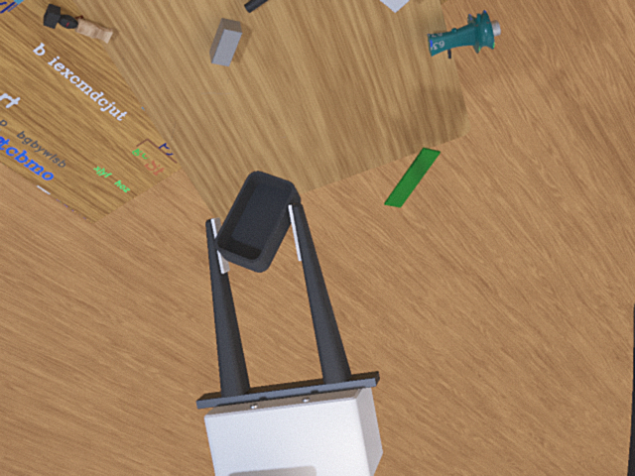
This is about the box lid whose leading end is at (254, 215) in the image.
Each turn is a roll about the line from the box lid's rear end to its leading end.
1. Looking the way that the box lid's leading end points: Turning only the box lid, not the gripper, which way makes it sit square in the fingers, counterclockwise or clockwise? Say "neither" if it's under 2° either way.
Clockwise
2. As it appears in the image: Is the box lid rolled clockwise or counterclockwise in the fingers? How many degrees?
Clockwise, 29°
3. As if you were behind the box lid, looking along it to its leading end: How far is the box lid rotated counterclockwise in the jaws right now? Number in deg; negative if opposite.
+29
